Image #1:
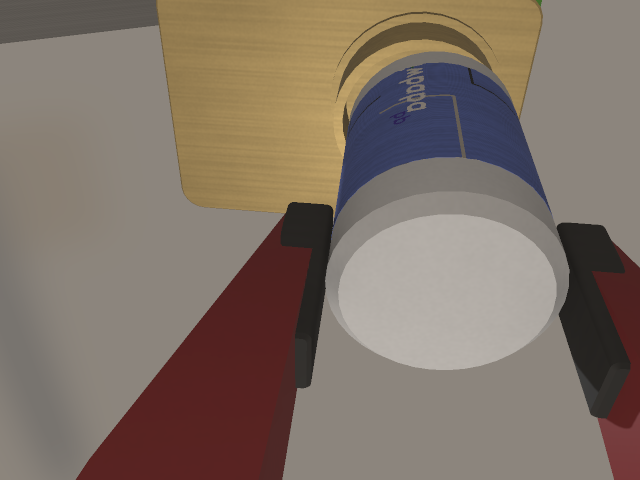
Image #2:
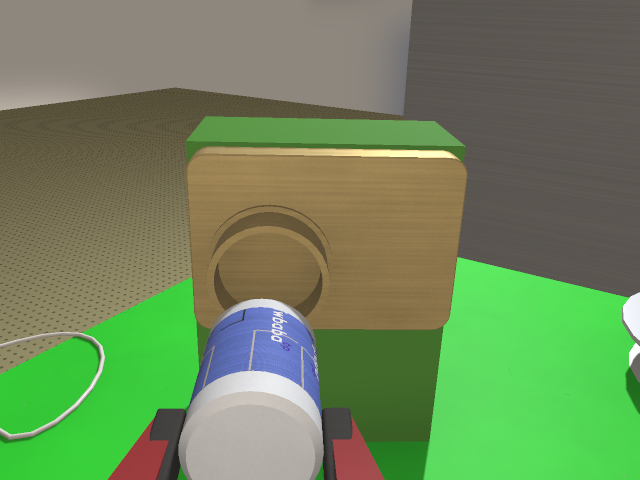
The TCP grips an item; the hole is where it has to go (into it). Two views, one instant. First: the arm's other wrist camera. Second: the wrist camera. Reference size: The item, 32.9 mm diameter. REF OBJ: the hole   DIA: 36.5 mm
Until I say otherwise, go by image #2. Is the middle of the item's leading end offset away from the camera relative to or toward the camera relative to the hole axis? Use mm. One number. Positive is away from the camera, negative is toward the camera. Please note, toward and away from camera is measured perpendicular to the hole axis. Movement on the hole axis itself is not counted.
+9.8
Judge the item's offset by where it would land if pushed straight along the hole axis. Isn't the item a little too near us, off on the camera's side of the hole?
No
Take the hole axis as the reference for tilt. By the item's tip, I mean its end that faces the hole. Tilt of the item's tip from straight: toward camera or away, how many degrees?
Away, 2°
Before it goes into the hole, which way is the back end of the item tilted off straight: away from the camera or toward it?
The back end is tilted 2° toward the camera.
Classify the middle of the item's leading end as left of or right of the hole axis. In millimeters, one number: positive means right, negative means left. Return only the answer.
-0.1
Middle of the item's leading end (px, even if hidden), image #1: (429, 127)
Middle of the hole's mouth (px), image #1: (416, 124)
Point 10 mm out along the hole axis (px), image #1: (417, 142)
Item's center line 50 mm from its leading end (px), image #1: (443, 296)
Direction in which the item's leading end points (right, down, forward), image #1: [0.11, -0.62, 0.78]
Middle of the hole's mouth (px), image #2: (268, 283)
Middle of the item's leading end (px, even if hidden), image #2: (262, 344)
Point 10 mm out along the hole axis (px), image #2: (267, 297)
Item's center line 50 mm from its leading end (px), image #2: (251, 456)
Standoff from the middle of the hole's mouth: 22.7 mm
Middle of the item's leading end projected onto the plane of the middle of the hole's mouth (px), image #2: (265, 308)
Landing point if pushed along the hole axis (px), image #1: (425, 86)
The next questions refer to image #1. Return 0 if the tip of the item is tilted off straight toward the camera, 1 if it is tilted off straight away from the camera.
0
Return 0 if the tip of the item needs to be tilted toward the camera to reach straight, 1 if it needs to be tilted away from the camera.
1
